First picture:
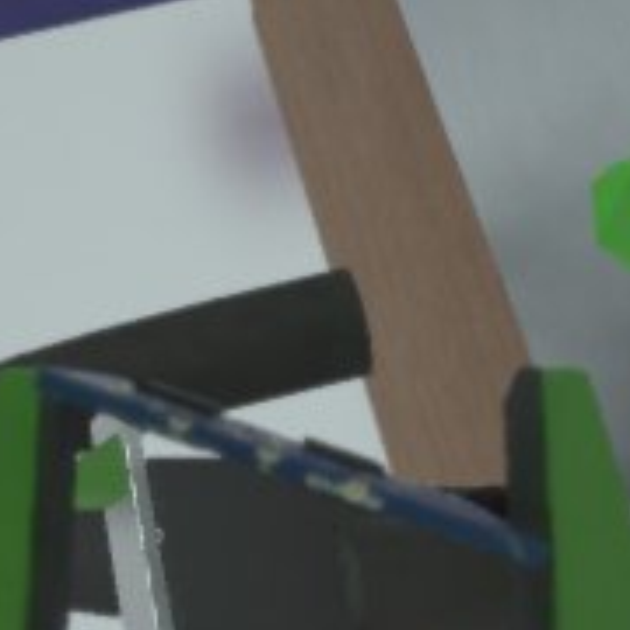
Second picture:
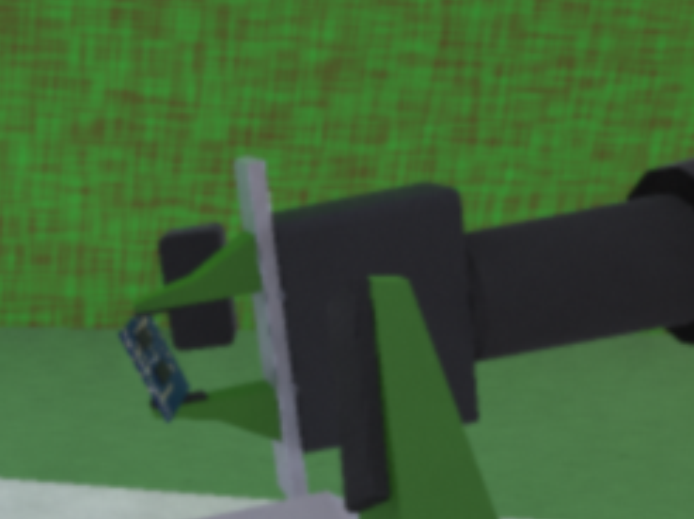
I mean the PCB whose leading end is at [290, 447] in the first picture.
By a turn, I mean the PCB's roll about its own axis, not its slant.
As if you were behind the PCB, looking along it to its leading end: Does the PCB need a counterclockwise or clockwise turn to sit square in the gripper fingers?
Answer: Counterclockwise

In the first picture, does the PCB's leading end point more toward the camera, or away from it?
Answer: Away
